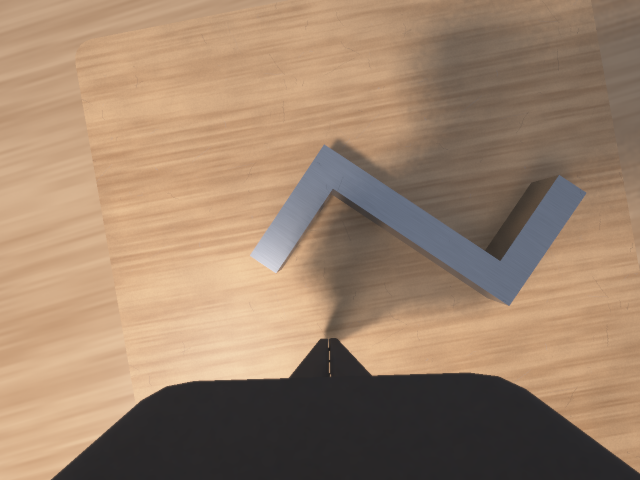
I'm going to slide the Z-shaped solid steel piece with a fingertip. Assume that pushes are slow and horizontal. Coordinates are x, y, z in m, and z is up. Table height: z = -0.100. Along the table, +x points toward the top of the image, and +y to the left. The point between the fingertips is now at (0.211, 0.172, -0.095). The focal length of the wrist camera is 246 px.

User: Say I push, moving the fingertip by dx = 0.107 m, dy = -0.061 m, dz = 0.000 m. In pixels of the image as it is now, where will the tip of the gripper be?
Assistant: (440, 149)

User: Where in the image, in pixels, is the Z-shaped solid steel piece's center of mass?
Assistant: (410, 225)

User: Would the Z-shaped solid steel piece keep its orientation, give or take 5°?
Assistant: No

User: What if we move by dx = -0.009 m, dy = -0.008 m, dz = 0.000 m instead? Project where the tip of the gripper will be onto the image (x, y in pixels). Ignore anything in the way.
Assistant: (342, 359)
